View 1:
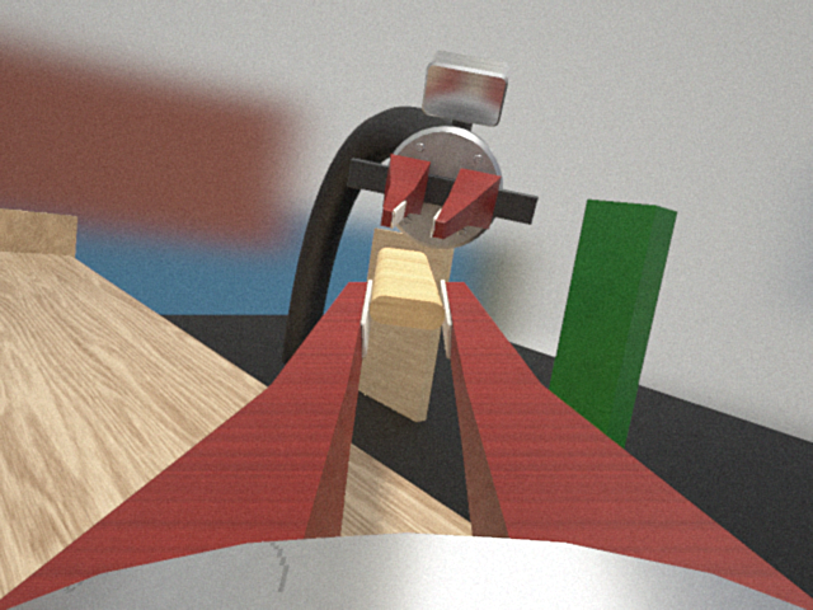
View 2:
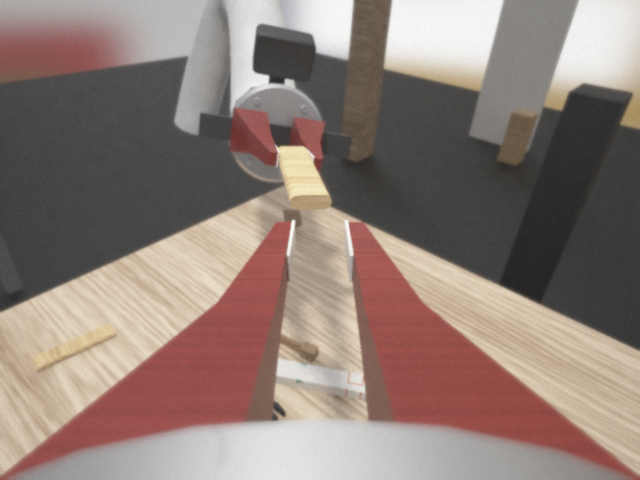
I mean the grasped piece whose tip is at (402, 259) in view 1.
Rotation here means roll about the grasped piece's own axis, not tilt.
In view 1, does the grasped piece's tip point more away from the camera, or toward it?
Away
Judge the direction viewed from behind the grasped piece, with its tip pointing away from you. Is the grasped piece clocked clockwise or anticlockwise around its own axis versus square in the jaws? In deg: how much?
8 degrees clockwise
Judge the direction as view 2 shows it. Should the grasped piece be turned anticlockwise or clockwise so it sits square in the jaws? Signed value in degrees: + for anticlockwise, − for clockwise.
-8
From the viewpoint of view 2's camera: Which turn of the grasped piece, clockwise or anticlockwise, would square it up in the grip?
Clockwise
